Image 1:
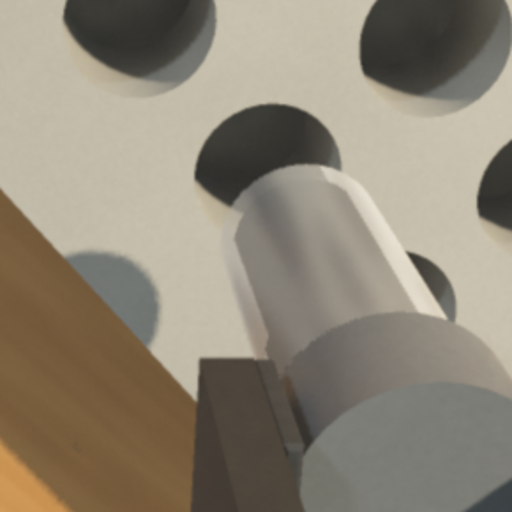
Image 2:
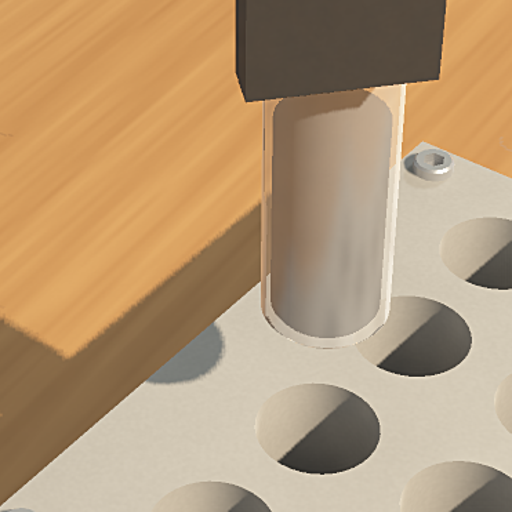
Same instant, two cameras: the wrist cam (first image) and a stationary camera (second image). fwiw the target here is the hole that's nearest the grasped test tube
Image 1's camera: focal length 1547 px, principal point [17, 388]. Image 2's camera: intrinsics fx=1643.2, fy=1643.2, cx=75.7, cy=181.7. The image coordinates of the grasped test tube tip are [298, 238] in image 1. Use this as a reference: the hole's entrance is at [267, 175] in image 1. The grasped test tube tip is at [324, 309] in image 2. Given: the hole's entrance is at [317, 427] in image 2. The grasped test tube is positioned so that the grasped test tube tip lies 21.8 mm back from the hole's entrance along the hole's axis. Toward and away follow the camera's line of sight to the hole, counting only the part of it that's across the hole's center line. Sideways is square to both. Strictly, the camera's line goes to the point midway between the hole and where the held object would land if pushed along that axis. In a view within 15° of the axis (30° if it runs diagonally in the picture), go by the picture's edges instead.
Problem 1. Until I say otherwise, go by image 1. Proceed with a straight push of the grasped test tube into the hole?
Yes. It's lined up and straight, so slide it straight in.
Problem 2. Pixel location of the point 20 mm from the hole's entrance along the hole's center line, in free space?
[295, 235]
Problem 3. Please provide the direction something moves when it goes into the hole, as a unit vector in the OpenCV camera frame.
[0.00, -0.43, 0.90]
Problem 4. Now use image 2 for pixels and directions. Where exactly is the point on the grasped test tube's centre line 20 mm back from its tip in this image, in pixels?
[329, 187]
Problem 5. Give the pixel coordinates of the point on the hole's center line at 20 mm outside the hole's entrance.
[322, 319]
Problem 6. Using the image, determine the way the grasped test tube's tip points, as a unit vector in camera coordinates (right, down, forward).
[0.06, 0.79, 0.61]
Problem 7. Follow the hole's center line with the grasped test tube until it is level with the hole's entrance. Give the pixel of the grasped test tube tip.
[319, 427]
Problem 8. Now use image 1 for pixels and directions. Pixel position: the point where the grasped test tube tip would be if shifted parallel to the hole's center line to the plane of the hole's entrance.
[268, 173]
